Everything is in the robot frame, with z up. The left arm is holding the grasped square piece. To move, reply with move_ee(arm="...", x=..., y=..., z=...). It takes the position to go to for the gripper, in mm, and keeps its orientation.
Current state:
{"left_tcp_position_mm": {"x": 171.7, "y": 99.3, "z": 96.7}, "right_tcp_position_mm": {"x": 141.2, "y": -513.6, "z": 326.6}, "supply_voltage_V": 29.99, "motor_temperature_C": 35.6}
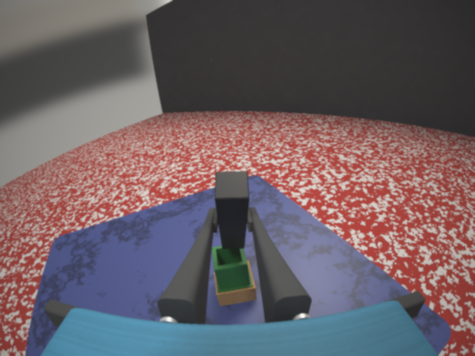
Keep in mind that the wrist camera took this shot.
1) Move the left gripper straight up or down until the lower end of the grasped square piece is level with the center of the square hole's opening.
move_ee(arm="left", x=171.7, y=99.3, z=85.7)
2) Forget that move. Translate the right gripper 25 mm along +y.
move_ee(arm="right", x=141.2, y=-488.6, z=326.6)
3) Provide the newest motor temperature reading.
35.6 C
